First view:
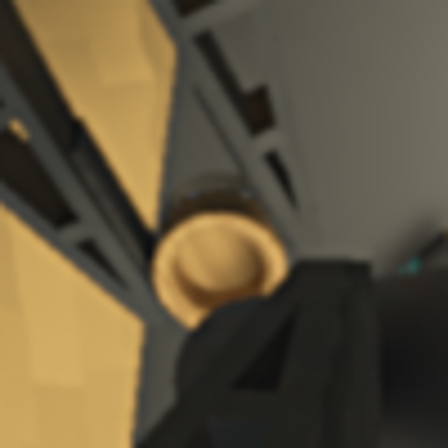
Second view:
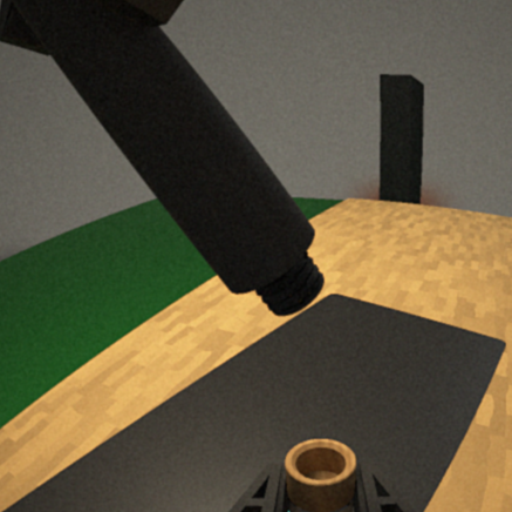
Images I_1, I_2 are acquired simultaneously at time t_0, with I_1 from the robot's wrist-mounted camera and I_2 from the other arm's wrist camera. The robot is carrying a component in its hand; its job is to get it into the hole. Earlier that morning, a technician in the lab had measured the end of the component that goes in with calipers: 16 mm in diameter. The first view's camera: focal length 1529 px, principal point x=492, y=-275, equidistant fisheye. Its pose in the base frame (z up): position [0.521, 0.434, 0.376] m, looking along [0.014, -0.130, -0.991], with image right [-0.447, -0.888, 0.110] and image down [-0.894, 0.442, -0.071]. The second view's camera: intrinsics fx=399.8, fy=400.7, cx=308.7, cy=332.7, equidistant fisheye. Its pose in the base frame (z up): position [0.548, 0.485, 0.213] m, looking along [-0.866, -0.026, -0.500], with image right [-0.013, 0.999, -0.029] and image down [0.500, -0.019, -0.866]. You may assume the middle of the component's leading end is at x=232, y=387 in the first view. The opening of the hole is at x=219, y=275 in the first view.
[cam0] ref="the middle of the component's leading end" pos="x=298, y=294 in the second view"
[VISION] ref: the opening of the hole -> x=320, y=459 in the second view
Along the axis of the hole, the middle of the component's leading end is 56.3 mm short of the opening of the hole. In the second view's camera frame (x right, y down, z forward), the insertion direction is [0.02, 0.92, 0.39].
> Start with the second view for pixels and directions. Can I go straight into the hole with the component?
Not yet. Swing the component's tail end 30° to the right and 16° away from the viewer, pivoting on its tip. Move the component 5.0 mm to the right and 4.6 mm away from the viewer. Then push it straight in.
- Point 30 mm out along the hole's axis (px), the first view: x=218, y=348
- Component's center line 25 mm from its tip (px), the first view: x=297, y=383
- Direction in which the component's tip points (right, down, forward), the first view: [-0.47, 0.41, 0.78]
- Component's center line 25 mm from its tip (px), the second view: x=237, y=214
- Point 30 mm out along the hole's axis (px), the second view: x=319, y=379
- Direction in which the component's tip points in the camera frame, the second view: [0.52, 0.66, 0.54]
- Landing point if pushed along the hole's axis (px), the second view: x=305, y=469
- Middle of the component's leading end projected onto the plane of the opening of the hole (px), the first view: x=231, y=241
